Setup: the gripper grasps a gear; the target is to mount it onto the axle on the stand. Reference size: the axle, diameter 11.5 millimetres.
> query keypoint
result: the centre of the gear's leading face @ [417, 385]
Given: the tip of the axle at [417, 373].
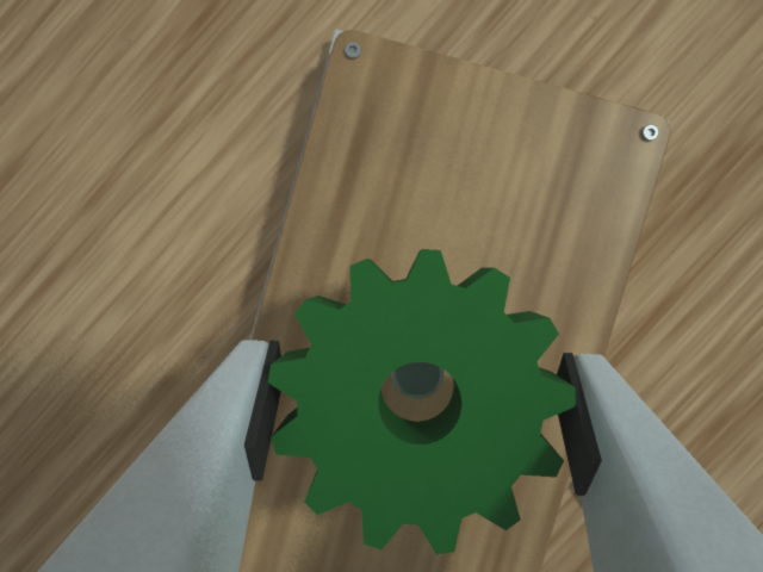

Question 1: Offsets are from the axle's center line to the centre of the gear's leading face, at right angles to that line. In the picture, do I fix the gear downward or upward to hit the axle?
Fix it upward in the picture.
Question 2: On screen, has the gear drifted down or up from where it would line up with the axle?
Down
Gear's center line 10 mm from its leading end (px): [418, 395]
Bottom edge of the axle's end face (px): [417, 395]
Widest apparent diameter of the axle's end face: 44 px
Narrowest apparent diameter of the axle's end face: 43 px
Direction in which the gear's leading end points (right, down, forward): [0.03, -0.03, 1.00]
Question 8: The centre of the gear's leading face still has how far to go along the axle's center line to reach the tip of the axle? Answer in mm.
Hard to tell from nearly end-on: probably 0 to 9 mm. A side view would help.
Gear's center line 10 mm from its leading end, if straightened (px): [419, 395]
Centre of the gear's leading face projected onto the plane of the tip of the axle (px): [416, 382]
